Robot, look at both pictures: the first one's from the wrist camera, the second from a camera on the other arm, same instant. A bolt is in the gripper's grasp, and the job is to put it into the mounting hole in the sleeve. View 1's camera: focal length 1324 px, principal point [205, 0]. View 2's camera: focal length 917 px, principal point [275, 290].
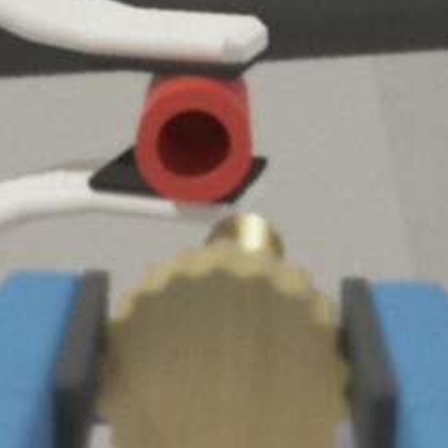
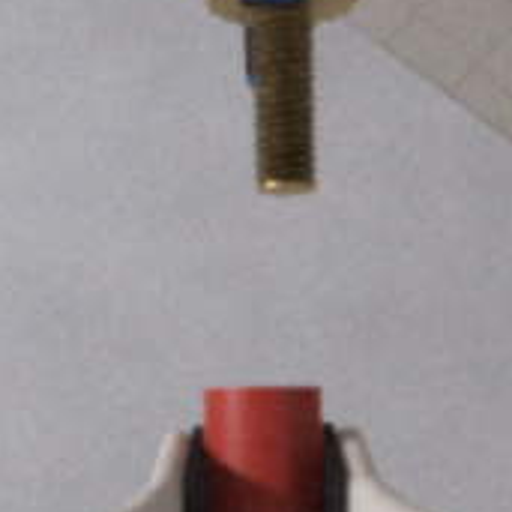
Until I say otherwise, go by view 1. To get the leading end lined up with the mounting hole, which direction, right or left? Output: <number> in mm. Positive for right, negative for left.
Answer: -5.4
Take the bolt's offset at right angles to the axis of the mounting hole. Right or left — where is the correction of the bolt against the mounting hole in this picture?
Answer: Left
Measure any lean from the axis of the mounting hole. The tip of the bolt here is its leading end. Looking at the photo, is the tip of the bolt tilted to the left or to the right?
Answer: To the right.
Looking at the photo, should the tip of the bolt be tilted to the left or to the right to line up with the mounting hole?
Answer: To the left.
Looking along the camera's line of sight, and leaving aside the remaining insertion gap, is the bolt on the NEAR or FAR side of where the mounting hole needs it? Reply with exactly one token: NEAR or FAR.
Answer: FAR
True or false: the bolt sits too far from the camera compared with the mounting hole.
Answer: True
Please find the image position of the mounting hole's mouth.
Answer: [193, 145]
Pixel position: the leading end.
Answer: [244, 251]
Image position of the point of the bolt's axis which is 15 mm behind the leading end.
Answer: [234, 312]
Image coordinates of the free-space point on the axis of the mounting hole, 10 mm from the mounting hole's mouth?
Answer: [191, 171]
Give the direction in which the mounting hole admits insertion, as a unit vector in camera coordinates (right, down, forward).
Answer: [0.01, -0.16, 0.99]
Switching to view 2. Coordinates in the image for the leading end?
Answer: [286, 190]
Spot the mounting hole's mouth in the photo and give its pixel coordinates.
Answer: [262, 388]
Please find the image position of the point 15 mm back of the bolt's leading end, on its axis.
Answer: [283, 71]
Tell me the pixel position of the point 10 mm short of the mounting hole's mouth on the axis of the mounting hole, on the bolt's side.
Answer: [260, 301]
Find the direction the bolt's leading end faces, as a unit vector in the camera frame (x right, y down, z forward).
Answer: [0.02, 1.00, -0.06]
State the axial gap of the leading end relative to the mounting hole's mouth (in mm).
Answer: 24.4
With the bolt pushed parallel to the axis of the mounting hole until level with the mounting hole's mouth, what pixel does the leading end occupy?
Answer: [291, 388]
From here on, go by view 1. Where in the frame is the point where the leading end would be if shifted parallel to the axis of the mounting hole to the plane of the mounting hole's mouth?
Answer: [240, 176]
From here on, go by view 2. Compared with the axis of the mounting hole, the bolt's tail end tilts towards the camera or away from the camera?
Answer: Towards
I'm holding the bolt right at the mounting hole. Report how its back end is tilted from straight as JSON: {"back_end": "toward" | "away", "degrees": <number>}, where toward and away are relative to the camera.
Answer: {"back_end": "toward", "degrees": 4}
